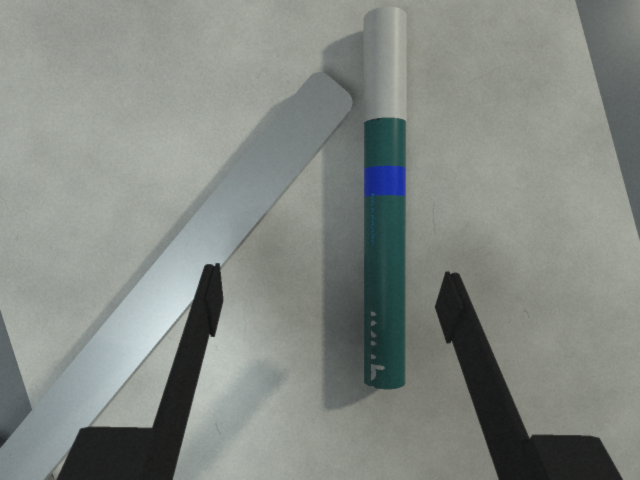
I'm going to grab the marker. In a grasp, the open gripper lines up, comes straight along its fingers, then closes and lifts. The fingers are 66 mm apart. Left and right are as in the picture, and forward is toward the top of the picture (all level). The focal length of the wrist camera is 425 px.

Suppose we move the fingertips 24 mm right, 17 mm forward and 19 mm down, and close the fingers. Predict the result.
The fingers miss it, and close on air.
